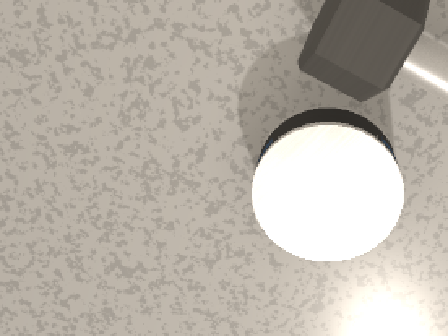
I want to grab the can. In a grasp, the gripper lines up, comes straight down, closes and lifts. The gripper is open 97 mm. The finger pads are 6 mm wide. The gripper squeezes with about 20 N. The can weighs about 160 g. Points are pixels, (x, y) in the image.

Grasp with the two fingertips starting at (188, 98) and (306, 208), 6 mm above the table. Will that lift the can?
No.
